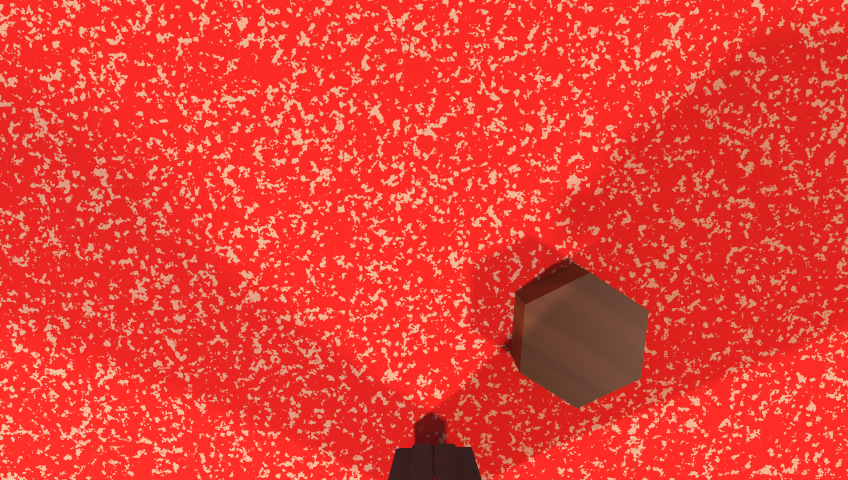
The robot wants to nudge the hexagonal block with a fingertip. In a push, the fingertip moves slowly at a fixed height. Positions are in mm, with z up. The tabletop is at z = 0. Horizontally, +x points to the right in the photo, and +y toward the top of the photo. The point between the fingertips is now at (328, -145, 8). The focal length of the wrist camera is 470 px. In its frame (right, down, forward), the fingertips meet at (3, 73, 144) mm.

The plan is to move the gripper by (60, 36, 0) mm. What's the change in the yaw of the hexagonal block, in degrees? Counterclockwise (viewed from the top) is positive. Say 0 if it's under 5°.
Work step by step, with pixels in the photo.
The push goes from (434, 477) to (638, 365).
In the photo, it goes mostly right.
The center of mass is at (575, 333).
The push's line passes below the center of mass.
Pushing right, below the center of mass, turns it counterclockwise.
Answer: 50

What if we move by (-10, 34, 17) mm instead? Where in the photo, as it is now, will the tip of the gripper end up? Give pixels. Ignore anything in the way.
(398, 398)
